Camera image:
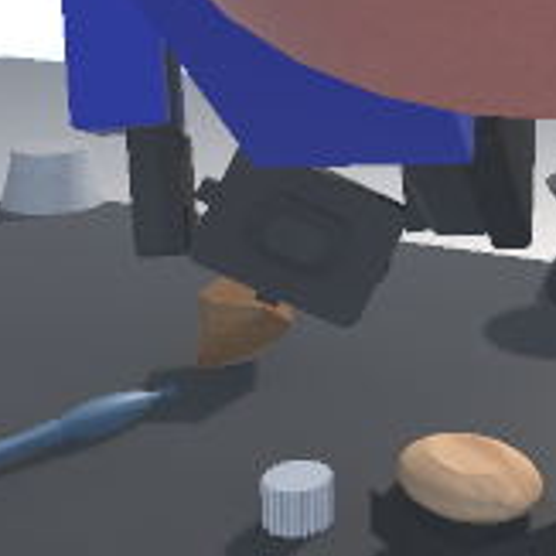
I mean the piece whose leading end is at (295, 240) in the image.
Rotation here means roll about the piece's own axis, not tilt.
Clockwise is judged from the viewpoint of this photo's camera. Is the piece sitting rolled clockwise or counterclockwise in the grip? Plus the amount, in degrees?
Clockwise, 30.9°
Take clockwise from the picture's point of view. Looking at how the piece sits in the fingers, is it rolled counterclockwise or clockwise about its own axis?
Clockwise
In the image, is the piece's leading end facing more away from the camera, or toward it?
Toward
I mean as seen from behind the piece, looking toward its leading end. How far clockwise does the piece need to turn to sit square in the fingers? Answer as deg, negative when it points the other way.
30.9
